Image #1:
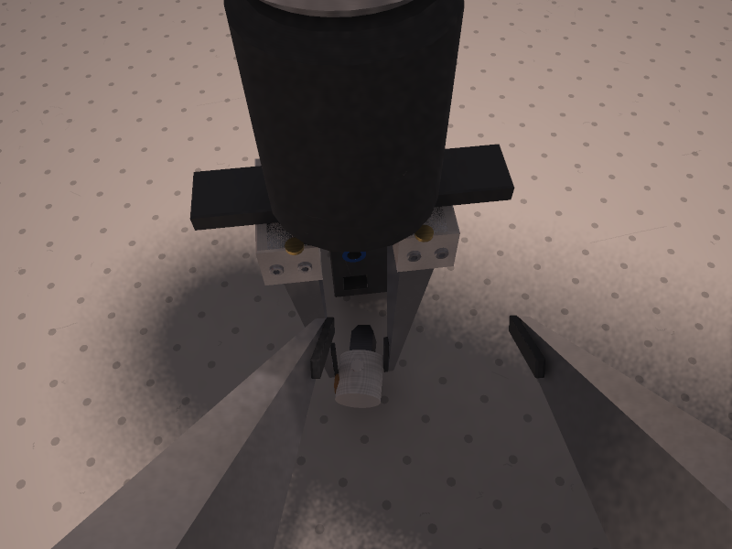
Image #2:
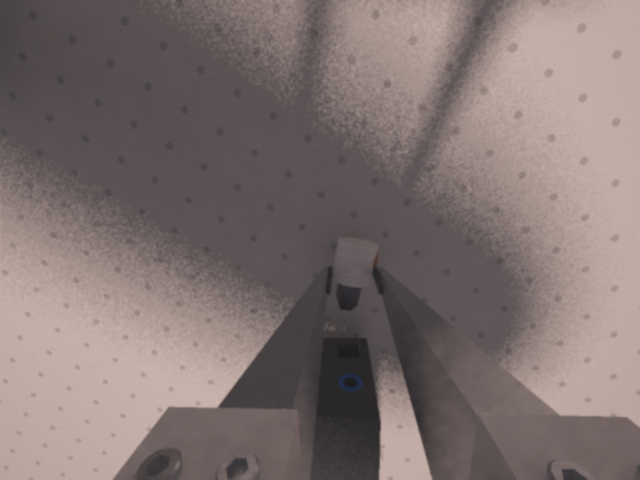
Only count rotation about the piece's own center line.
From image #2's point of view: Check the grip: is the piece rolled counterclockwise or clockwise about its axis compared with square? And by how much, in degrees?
Counterclockwise, 8 degrees
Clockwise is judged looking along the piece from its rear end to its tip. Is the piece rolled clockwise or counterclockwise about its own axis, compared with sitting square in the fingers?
Counterclockwise
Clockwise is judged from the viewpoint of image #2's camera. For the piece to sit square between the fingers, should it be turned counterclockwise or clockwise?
Clockwise
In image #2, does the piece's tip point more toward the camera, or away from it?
Away
